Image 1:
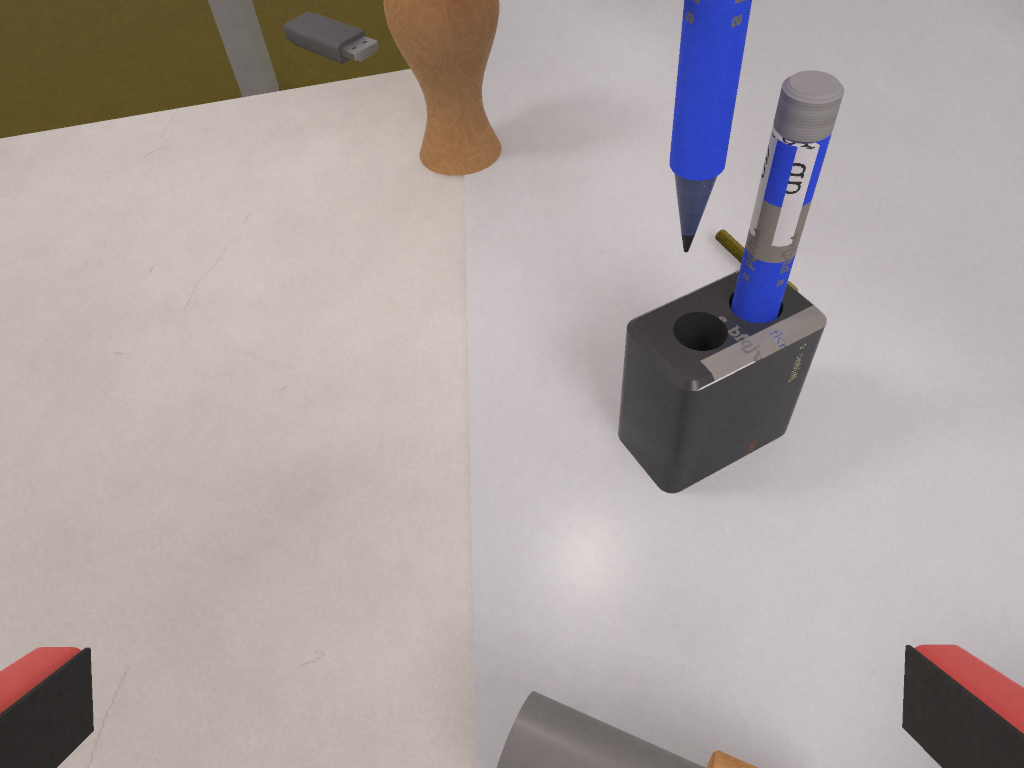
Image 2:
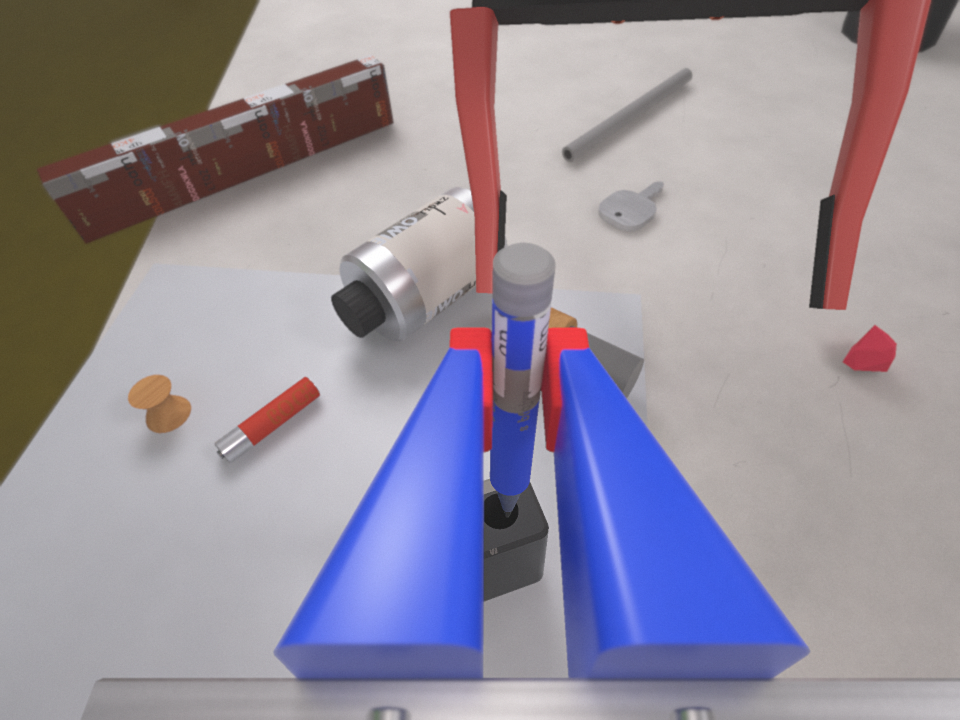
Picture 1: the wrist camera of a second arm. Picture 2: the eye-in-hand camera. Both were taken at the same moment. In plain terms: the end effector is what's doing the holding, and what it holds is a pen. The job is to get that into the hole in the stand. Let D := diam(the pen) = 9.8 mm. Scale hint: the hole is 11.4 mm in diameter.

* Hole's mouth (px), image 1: [700, 330]
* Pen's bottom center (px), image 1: [686, 250]
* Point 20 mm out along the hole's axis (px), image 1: [714, 258]
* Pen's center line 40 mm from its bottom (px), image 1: [709, 65]
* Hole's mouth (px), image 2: [499, 510]
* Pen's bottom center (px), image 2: [507, 516]
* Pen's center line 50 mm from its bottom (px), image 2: [514, 407]
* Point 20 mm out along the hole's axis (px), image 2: [498, 480]
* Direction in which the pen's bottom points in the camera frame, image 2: [0.00, 0.66, 0.75]
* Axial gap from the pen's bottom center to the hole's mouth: 15.5 mm
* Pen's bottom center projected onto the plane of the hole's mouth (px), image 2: [507, 538]
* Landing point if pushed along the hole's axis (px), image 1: [677, 305]
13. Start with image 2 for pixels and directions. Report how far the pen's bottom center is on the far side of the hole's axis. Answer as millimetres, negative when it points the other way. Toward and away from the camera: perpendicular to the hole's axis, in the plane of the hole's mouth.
-8.3
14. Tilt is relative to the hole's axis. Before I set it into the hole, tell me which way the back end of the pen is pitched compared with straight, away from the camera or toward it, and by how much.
Away from the camera by 2°
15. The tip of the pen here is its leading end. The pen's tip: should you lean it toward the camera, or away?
away
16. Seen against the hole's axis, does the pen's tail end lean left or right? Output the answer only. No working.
Right
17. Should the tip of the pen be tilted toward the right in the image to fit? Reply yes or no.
yes
